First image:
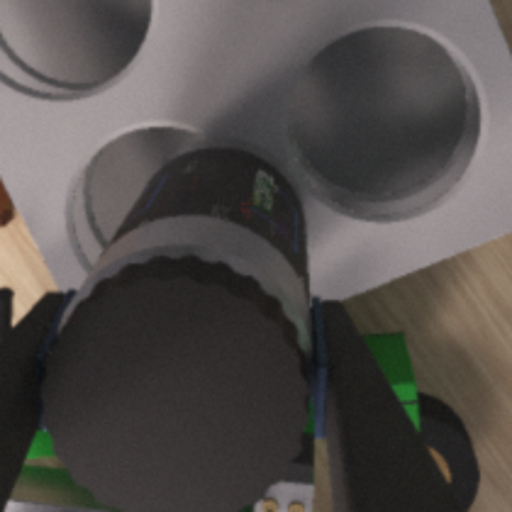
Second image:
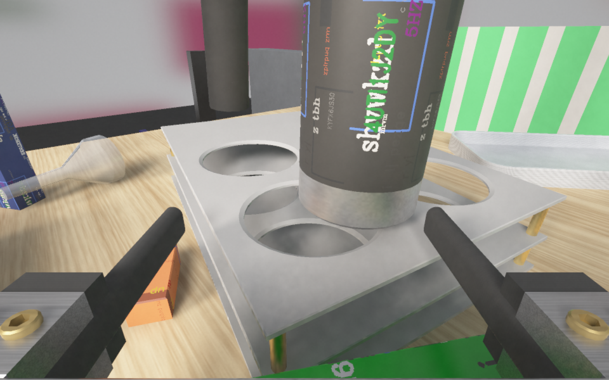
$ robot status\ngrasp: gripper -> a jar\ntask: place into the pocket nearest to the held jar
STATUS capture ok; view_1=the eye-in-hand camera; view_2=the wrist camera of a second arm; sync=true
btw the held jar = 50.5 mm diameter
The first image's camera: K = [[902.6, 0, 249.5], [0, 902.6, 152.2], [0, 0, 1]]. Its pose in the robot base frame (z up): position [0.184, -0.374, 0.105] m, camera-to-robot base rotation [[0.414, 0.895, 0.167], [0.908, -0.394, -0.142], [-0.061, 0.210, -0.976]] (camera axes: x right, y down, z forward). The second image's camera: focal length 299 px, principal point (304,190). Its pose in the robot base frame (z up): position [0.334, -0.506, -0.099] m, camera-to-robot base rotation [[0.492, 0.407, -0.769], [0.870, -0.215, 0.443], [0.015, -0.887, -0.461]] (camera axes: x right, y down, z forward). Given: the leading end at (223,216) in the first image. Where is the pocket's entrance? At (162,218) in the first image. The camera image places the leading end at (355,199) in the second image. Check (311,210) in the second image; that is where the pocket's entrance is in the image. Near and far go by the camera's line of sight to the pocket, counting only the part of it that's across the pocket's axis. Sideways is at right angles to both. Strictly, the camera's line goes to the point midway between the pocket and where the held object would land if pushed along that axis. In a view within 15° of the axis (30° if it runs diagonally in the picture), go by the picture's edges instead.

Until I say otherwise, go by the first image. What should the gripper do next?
Shift the jar 17.0 mm left and 9.7 mm to the far side. Then push it straight in.
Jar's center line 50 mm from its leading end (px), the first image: (209,269)
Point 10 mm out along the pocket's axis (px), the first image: (157,227)
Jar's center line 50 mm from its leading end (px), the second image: (370,80)
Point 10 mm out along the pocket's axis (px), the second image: (312,189)
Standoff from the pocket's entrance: 3.5 mm
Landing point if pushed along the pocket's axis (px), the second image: (354,206)
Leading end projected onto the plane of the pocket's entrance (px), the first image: (224,213)
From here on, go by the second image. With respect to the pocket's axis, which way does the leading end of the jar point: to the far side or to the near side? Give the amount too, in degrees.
Near side, 1 degree
